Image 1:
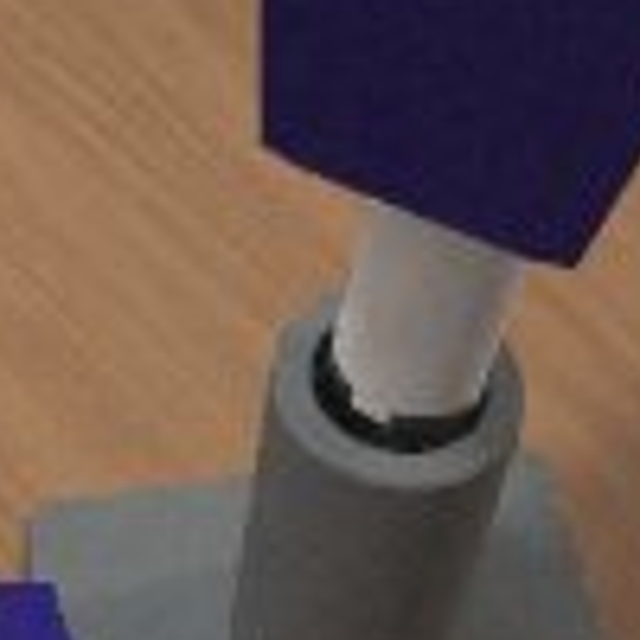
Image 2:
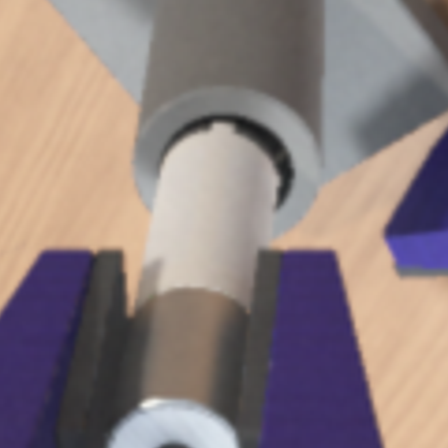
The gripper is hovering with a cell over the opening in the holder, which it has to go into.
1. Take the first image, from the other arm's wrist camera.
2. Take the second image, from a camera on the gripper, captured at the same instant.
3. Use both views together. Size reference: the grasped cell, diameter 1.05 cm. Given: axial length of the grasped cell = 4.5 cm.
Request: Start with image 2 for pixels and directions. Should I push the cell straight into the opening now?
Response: Not yet. Swing the cell's tail end 3° away from the camera, pivoting on its tip. Then guide it straight in.
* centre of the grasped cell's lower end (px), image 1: [405, 370]
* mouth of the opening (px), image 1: [399, 379]
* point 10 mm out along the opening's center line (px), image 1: [422, 284]
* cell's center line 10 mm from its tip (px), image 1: [436, 275]
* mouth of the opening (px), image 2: [226, 172]
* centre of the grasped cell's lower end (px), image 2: [220, 173]
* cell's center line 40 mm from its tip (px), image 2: [180, 428]
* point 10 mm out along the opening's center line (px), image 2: [221, 232]
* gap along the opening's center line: 0.4 mm
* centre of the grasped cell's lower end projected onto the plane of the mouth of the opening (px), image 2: [220, 170]
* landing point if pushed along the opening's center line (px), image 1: [404, 374]
